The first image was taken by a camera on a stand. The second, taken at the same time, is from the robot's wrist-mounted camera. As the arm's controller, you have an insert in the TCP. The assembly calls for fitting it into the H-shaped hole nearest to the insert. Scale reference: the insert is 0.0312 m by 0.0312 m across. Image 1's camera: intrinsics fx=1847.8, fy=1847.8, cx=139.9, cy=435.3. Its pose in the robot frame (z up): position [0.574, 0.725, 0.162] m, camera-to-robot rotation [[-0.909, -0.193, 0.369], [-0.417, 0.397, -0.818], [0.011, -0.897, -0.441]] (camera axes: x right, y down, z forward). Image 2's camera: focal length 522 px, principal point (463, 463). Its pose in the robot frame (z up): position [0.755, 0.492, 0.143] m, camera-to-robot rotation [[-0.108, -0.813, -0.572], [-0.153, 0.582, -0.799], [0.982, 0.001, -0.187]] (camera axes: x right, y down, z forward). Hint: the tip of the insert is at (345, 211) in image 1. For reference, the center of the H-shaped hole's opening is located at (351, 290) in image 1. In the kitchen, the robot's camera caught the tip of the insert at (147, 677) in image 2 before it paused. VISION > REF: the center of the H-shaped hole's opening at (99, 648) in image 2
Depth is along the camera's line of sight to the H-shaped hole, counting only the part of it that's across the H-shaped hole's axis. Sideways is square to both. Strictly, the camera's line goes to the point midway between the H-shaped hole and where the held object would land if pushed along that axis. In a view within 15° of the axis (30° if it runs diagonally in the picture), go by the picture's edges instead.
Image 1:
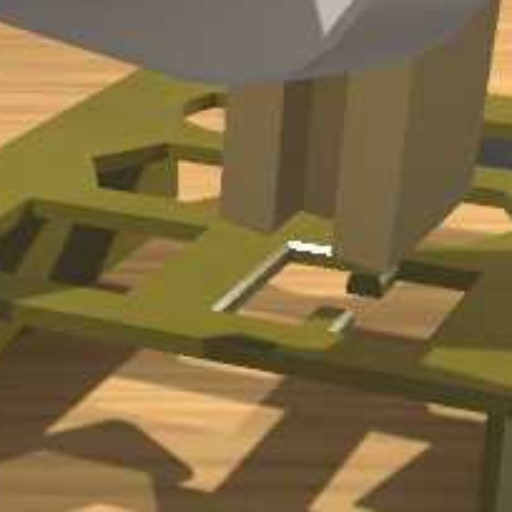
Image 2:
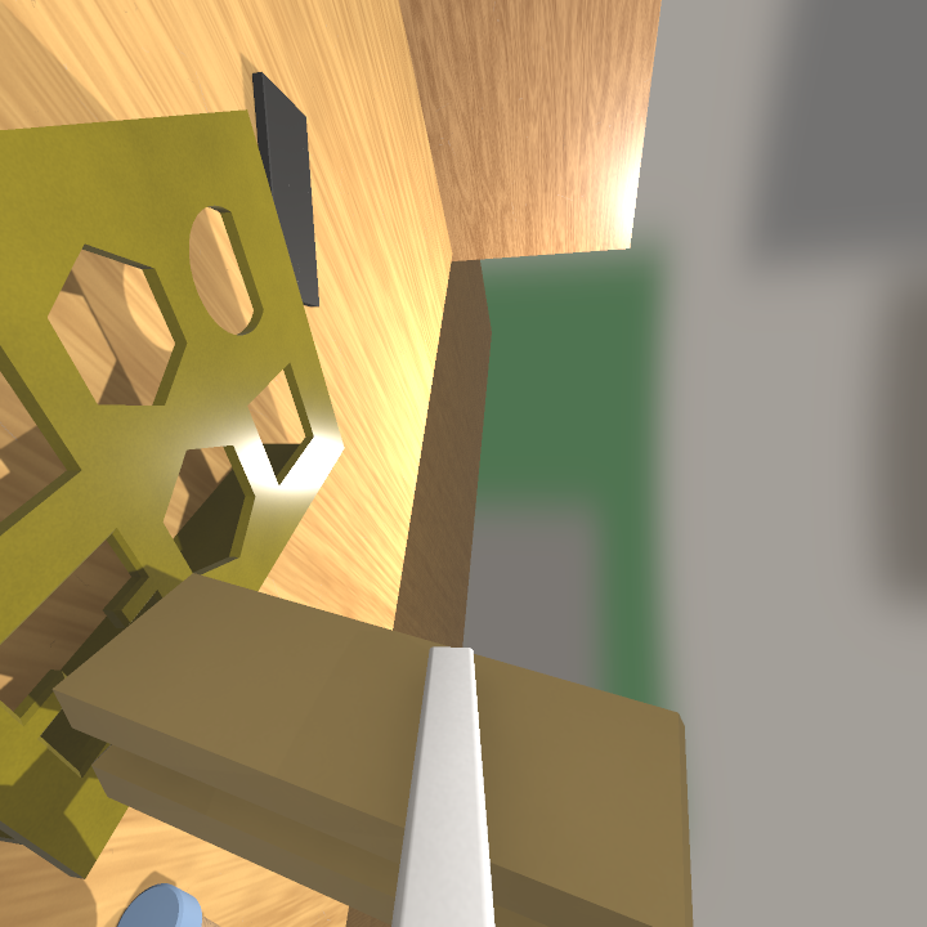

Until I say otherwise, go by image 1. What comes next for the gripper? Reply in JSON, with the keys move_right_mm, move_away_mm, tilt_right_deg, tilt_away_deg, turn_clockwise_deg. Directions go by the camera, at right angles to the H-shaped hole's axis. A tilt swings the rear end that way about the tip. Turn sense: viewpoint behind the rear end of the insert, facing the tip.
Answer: {"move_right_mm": 1.8, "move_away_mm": 5.4, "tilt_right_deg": -2, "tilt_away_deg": 11, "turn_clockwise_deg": -8}
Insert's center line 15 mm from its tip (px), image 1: (354, 131)
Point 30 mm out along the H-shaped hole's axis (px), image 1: (362, 123)
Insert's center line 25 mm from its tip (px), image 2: (249, 714)
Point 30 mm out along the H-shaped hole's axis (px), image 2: (221, 658)
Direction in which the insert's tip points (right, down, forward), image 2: [-0.95, -0.18, 0.27]
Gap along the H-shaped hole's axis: 16.3 mm
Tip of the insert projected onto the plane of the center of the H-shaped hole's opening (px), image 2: (80, 671)
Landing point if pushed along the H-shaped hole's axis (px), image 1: (340, 301)
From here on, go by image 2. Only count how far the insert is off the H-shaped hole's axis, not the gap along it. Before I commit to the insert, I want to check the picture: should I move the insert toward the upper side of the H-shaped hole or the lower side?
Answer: Move it toward the upper side in the picture.
